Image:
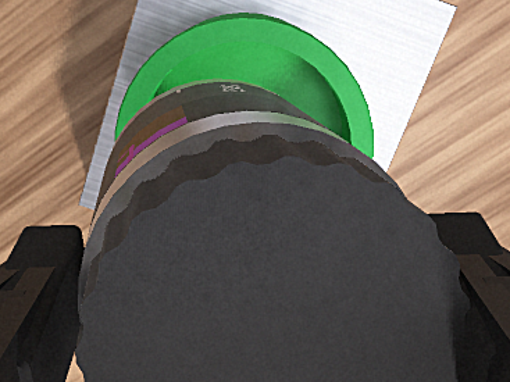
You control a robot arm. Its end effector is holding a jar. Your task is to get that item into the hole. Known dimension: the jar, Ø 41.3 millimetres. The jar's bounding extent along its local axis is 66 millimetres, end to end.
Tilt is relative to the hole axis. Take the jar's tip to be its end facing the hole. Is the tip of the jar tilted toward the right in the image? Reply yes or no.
no
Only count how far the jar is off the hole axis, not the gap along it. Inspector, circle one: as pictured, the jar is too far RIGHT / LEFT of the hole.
Left
